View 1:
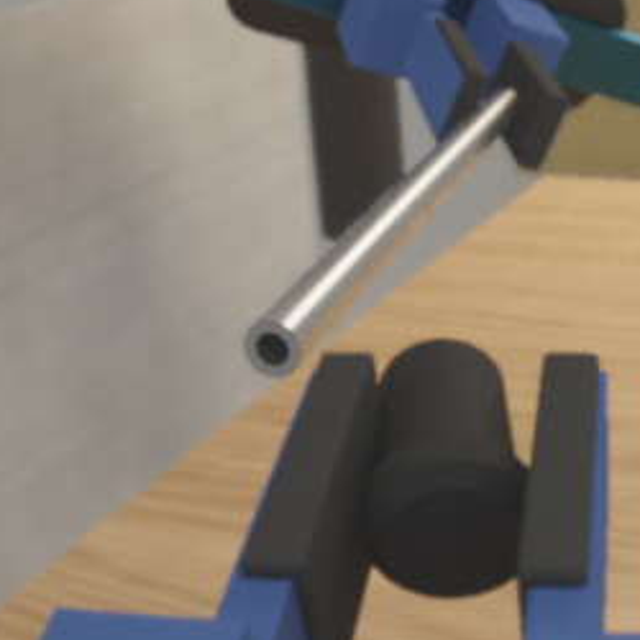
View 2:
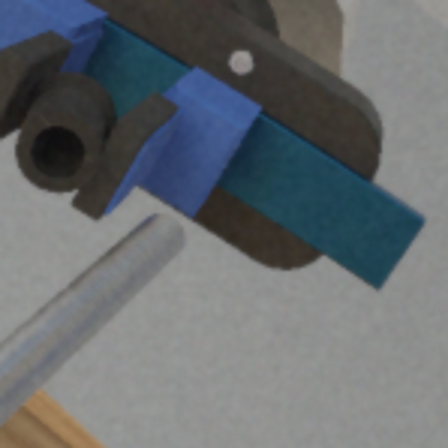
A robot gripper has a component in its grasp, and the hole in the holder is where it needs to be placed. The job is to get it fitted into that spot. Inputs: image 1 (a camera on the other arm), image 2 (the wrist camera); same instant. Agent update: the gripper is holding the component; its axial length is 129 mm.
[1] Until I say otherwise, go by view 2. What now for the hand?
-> Swing the component's tail end 18° right and 3° toward the camera, pivoting on its tip. Shift the component 17.5 mm left and 6.4 mm toward the camera. Then slide it straight in.
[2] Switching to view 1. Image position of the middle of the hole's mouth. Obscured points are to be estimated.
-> (441, 393)
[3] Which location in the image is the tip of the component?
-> (272, 349)
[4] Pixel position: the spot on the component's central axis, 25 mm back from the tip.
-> (343, 272)
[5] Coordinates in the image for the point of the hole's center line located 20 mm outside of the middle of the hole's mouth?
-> (435, 298)
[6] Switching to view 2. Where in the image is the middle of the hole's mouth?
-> (57, 152)
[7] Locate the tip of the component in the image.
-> (162, 236)
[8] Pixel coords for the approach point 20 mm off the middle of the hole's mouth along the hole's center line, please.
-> (46, 190)
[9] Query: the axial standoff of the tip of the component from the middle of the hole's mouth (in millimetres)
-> 11.9 mm
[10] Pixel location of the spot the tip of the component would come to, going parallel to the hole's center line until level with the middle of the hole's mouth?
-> (163, 211)
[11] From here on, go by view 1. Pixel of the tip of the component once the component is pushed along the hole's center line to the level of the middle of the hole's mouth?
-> (263, 409)
